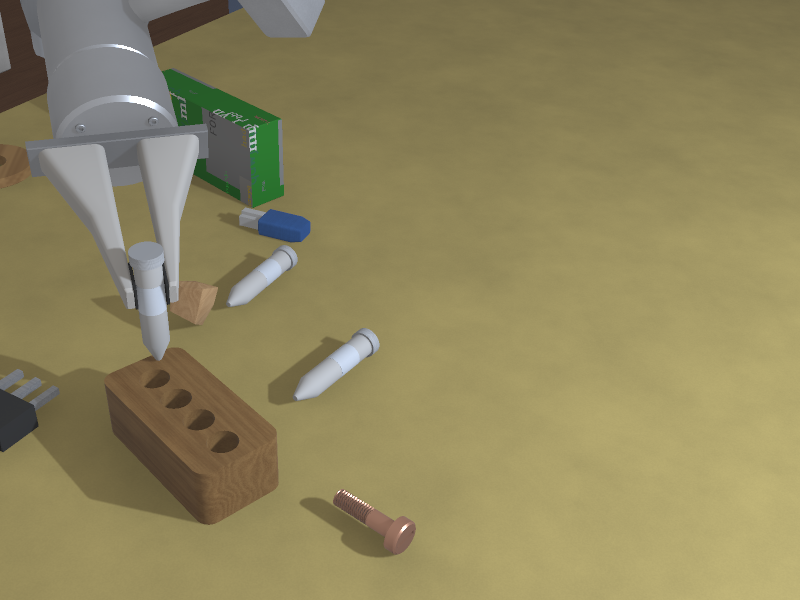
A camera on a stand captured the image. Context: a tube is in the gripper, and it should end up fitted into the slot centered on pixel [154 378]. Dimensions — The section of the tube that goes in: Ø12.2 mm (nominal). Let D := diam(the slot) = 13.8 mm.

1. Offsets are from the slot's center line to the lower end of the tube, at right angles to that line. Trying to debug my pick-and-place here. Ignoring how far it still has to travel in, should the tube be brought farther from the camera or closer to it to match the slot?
Closer
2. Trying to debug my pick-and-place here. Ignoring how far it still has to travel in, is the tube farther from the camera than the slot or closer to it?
Farther
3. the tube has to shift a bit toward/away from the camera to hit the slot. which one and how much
toward, 13 mm
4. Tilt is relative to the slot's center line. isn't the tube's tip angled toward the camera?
no
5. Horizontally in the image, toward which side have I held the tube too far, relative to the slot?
The right.
